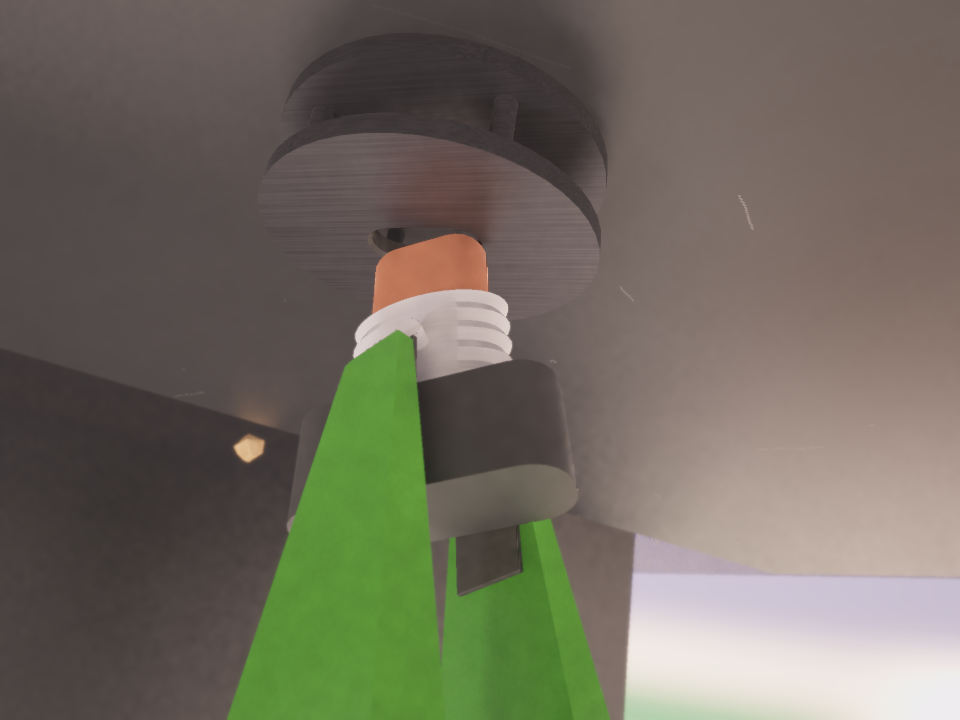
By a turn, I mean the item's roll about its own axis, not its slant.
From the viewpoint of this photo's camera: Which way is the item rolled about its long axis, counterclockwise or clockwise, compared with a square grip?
clockwise
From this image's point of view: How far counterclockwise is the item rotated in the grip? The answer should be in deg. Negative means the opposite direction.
-23
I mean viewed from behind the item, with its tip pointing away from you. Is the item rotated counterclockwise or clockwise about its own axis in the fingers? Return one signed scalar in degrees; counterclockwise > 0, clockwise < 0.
-23
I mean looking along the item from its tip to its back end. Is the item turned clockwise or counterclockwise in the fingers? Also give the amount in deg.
23 degrees counterclockwise
